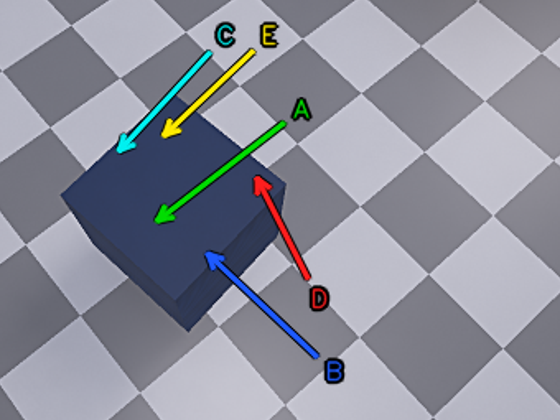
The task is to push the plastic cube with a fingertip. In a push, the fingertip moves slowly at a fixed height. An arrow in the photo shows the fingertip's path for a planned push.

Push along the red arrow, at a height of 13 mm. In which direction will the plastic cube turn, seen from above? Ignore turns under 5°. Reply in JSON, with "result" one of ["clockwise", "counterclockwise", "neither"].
{"result": "counterclockwise"}
